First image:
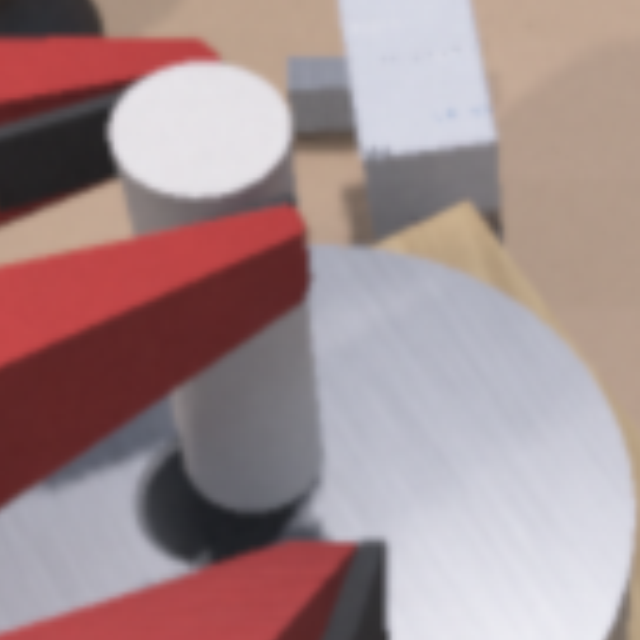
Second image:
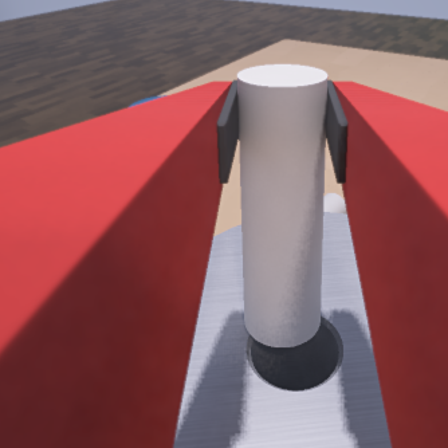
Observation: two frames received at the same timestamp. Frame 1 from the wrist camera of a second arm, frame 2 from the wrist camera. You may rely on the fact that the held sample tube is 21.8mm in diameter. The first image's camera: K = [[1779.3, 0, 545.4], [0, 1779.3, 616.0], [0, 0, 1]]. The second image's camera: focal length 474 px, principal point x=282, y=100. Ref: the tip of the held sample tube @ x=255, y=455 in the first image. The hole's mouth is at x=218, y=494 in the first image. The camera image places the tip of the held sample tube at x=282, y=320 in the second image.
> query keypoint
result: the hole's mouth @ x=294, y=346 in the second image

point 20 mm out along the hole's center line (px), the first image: x=193, y=425
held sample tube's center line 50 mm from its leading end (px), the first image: x=221, y=250
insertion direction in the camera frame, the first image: [0.02, 0.45, 0.89]
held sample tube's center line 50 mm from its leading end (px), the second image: x=282, y=161
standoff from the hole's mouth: 1.2 mm
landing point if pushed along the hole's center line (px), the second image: x=282, y=323
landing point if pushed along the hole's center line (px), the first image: x=256, y=460

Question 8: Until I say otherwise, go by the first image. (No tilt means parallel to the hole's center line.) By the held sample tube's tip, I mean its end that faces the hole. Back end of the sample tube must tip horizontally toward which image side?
Left

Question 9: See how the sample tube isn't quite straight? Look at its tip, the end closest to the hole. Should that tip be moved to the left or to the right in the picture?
Right

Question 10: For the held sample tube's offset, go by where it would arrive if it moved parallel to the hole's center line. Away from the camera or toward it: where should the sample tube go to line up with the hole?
Toward it

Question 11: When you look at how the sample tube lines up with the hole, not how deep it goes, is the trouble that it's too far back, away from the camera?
Yes

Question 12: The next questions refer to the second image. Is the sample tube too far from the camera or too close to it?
Too far from the camera, by 7.8 mm.

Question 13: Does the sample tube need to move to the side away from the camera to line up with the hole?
No
